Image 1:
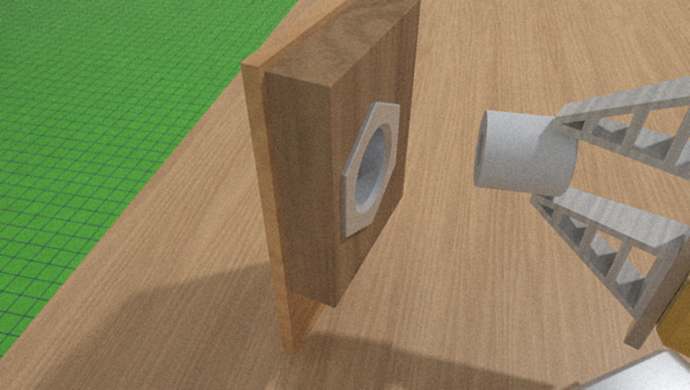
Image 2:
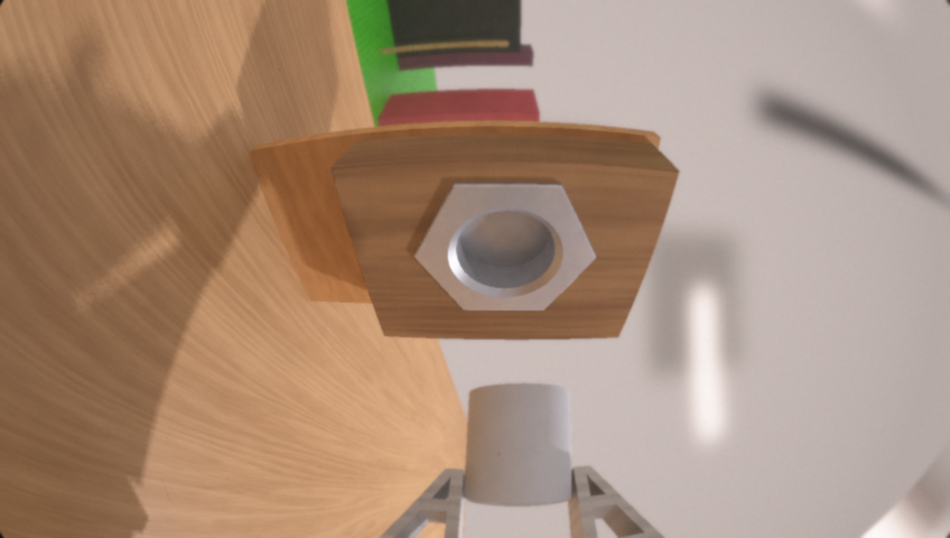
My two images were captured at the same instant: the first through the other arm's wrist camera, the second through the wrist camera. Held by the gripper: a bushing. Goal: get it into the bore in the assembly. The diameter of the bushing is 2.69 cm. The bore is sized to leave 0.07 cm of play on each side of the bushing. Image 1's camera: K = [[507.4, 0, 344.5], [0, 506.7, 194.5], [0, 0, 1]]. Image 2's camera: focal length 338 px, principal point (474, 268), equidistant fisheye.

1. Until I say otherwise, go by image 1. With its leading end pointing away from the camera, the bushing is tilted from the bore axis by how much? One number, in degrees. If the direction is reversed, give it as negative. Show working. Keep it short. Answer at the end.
If it were straight, the bushing would be seen about 84° from end-on
It's seen about 96° from end-on
Its back end leans 96 - 84 = 12° away from the camera, so its leading end points toward the camera
Final answer: -12
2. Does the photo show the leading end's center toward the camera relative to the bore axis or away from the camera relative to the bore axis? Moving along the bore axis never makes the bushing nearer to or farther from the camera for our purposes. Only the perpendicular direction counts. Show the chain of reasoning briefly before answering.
Image 1: leading end at (480, 148), bore at (374, 169)
Image 2: leading end at (519, 394), bore at (505, 257)
Let g be the gap along the axis, d the offset away from image 1's camera, and s the offset downward in image 1
s ≈ -16.2 mm
In image 1 it looks 33.5 mm out along the axis: 0.96 g + 0.29 d + 0.01 s = 33.5
In image 2 it looks 2.6 mm across the axis (right is positive): -0.65 d - 0.76 s = 2.6
Solving: g = 30.6 mm, d = 14.9 mm
Final answer: Away
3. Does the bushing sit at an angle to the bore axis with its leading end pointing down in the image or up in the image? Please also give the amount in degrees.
Down, 9°
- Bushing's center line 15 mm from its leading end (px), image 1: (524, 153)
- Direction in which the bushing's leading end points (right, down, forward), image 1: [-0.98, -0.12, 0.13]
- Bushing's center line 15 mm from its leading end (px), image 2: (518, 449)
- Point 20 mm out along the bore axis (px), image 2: (507, 312)
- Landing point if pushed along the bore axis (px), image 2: (515, 309)
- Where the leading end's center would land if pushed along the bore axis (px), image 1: (398, 128)
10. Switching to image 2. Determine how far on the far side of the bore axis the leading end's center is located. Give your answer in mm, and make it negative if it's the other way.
+22.1
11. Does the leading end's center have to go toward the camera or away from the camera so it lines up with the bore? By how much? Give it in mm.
Toward, 22.1 mm
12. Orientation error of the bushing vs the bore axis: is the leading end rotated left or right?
Right
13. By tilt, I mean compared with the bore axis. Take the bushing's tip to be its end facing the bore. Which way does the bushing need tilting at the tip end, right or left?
Left
